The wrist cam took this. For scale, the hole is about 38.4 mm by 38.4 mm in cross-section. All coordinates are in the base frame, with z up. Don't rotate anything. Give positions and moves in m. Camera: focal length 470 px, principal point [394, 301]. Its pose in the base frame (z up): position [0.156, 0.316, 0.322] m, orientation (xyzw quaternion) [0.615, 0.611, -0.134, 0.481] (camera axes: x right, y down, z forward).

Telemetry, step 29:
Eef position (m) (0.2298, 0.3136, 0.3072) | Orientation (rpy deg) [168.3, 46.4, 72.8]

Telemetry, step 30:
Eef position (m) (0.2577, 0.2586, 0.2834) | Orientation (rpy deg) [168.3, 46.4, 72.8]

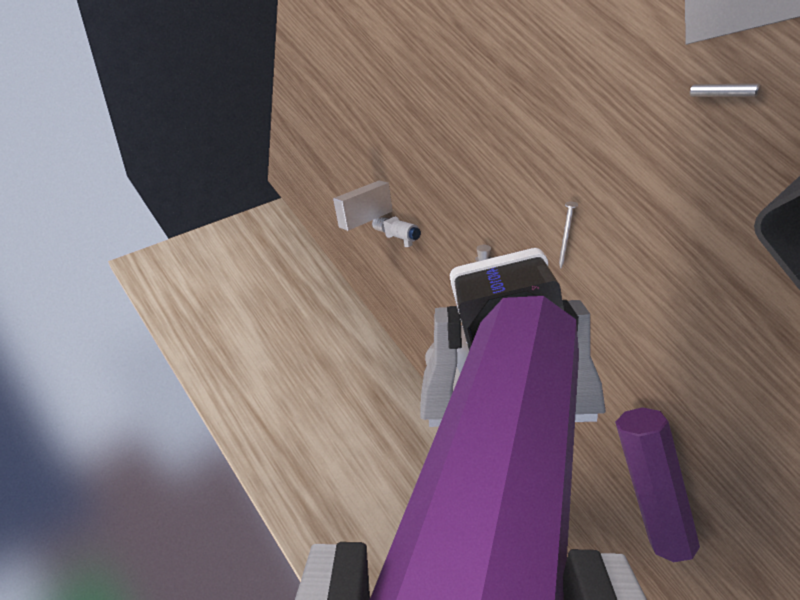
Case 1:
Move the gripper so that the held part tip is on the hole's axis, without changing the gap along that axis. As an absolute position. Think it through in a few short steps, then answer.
Now at (0.2577, 0.2586, 0.2834)
Move by (0.0083, -0.0022, 0.0024)
x: 0.2577 + 0.0083 = 0.2660
y: 0.2586 - 0.0022 = 0.2564
z: 0.2834 + 0.0024 = 0.2858
Final answer: (0.2660, 0.2564, 0.2858)
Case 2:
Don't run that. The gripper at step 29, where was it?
(0.2298, 0.3136, 0.3072)
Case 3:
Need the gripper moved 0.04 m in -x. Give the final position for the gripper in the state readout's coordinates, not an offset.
(0.2177, 0.2586, 0.2834)
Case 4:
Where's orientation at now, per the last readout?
[168.3, 46.4, 72.8]
